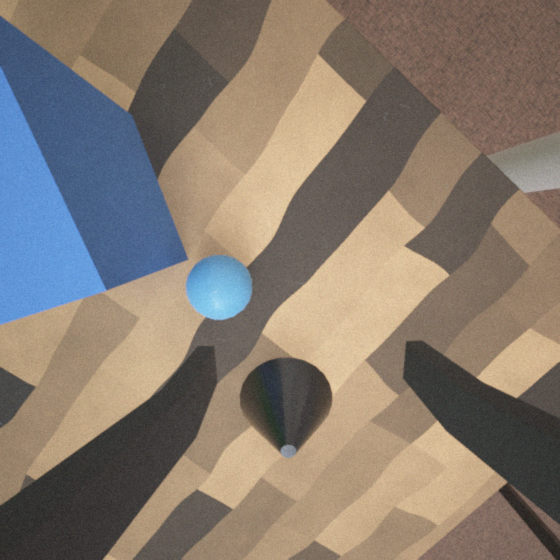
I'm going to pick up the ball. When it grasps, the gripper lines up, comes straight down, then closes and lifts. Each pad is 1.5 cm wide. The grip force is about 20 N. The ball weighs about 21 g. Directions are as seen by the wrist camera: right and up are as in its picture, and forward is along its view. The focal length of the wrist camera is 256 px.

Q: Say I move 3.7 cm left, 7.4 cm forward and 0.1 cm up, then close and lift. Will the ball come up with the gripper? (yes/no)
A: no

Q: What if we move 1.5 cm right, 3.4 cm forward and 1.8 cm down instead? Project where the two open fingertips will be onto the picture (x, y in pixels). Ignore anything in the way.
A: (264, 377) and (400, 374)

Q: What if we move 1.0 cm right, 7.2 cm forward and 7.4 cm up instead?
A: (260, 209) and (364, 206)

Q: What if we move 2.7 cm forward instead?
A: (231, 345) and (376, 341)

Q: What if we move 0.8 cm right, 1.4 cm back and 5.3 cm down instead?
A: (230, 557) and (452, 551)

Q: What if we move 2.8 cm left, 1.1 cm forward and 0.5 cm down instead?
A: (151, 368) and (320, 364)

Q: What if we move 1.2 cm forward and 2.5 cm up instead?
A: (223, 290) and (390, 286)

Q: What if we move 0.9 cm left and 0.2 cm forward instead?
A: (193, 362) and (377, 357)
